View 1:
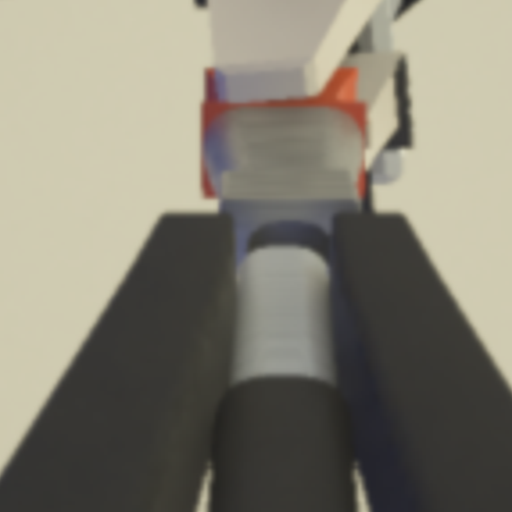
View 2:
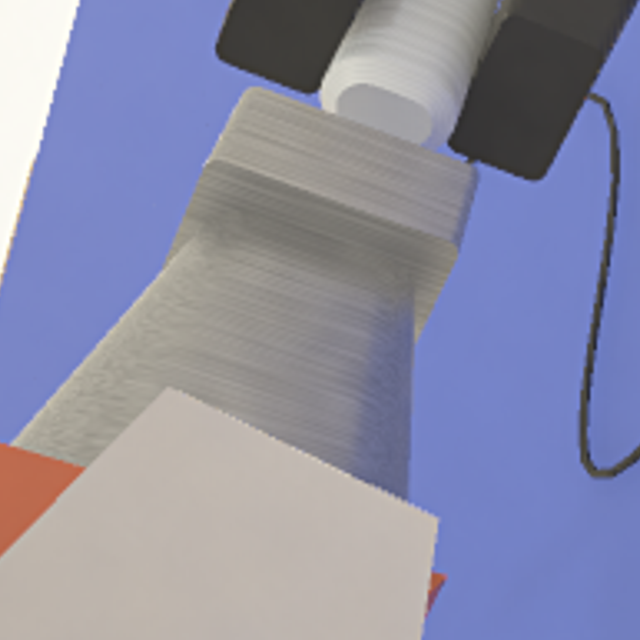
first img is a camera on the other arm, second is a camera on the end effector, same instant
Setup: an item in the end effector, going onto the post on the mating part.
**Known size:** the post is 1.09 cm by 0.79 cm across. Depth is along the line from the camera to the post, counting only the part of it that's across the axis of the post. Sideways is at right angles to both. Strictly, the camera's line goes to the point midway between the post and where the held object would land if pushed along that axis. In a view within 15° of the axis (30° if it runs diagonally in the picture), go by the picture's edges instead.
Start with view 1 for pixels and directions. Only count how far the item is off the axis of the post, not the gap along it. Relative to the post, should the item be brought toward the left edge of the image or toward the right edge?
It should be brought toward the left edge.
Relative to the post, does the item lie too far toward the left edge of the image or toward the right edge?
It lies too far toward the right edge.
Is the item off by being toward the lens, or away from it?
Away from the lens, 2 mm.
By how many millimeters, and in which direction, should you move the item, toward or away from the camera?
2 mm toward the camera
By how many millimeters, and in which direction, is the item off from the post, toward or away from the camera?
2 mm away from the camera
